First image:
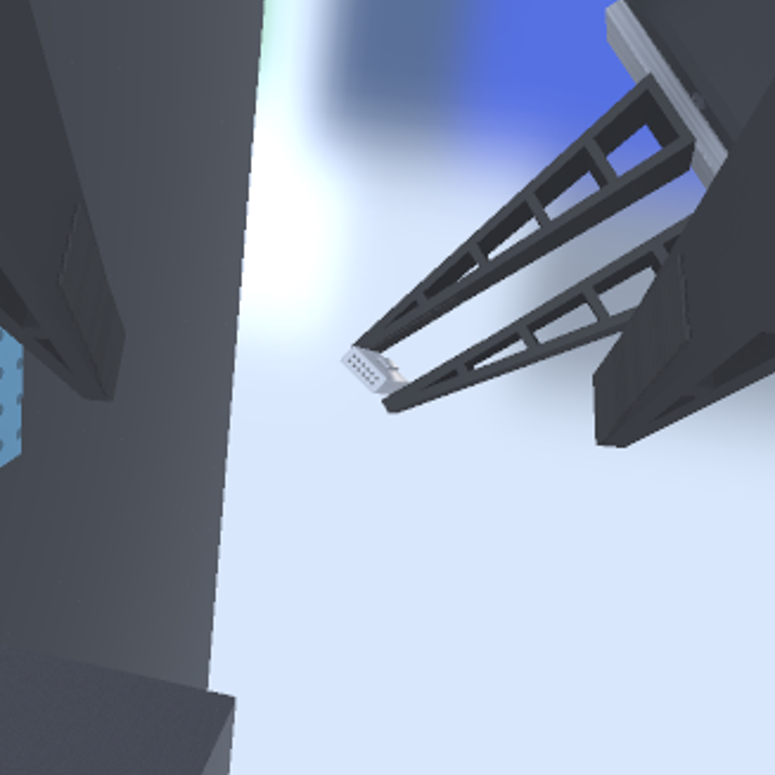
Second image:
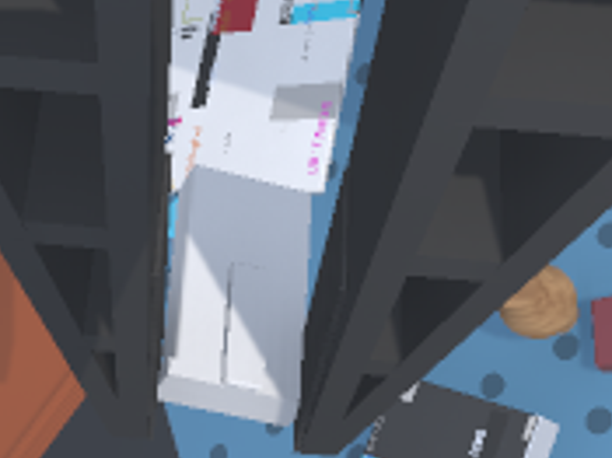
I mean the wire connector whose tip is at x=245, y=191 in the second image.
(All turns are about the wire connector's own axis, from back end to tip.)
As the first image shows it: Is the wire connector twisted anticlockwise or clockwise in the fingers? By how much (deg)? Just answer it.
anticlockwise, 15.9 degrees
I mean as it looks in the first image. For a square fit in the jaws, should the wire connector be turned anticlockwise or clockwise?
clockwise
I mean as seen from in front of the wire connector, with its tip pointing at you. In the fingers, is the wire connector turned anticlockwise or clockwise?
anticlockwise
